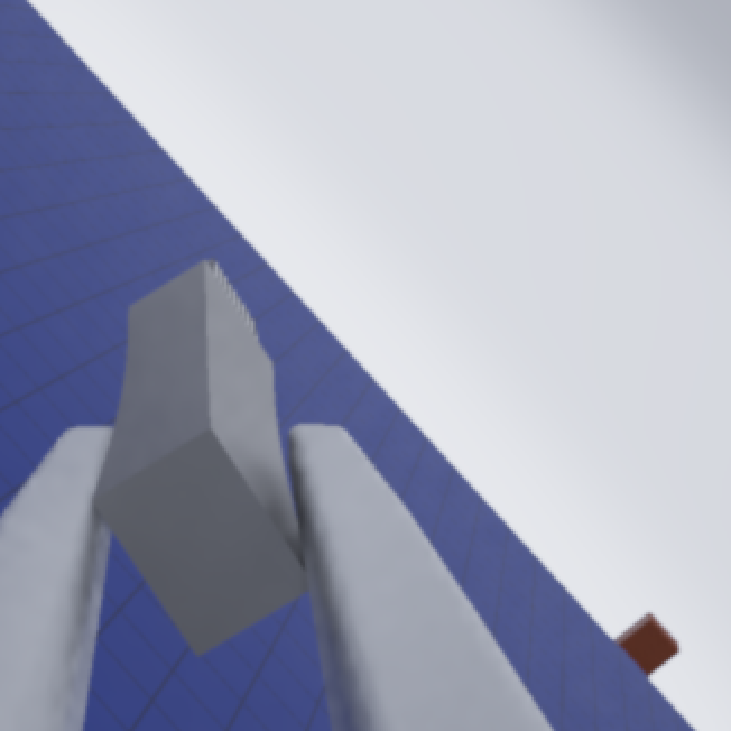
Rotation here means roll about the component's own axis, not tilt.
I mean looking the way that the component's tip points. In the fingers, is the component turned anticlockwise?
Yes

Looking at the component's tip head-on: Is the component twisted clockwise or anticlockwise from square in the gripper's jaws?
Clockwise

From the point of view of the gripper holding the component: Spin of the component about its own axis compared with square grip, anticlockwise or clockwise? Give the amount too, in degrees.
Anticlockwise, 31.9 degrees

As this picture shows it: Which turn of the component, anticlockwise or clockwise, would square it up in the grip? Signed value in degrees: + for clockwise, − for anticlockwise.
+31.9
